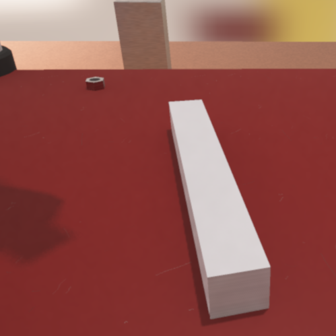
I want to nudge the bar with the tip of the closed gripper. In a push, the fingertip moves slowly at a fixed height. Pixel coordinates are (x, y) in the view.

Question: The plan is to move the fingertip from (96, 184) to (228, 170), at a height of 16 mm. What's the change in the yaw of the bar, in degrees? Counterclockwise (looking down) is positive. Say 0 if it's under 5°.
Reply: 20
